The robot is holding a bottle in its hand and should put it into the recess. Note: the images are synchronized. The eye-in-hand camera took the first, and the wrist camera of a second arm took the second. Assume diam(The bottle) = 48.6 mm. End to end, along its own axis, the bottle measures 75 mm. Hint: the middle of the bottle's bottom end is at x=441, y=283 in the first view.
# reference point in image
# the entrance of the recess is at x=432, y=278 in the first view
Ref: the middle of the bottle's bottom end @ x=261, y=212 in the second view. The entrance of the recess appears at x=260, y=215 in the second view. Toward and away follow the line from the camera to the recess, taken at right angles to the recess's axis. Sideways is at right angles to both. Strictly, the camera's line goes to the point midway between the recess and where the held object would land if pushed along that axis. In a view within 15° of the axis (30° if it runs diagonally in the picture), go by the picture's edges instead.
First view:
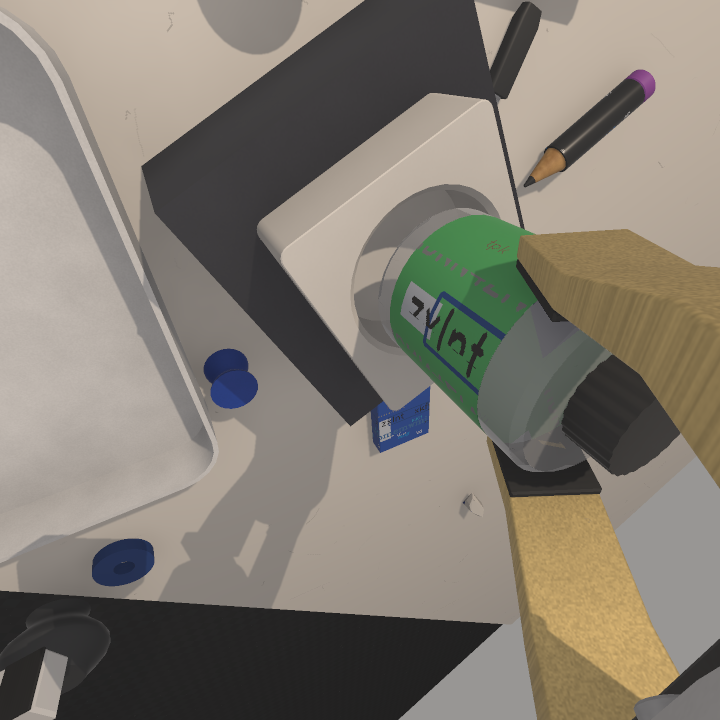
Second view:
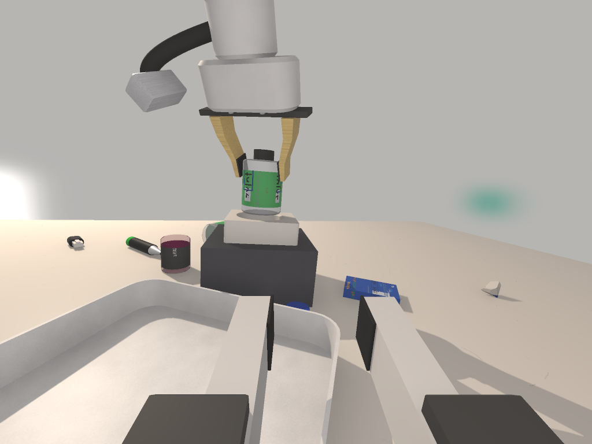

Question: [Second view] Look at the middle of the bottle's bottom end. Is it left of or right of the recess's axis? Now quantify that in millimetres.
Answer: Right, 0.3 mm
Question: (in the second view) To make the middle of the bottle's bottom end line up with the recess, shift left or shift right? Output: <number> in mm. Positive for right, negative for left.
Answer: -0.3
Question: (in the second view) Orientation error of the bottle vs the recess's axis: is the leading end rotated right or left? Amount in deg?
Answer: 0°
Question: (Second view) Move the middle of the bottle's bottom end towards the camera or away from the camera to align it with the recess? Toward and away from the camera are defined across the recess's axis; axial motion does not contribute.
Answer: Towards
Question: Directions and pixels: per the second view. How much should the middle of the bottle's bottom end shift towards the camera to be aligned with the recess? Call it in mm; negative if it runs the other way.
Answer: 0.8
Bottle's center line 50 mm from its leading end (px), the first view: x=560, y=364
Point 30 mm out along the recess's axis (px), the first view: x=491, y=320
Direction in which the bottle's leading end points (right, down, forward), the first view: [-0.43, -0.52, 0.74]
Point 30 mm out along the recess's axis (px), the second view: x=262, y=191
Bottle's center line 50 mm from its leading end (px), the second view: x=263, y=171
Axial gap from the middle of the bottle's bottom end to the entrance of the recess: 4.3 mm
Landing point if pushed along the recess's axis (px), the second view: x=261, y=215
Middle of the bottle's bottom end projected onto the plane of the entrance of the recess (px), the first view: x=434, y=277
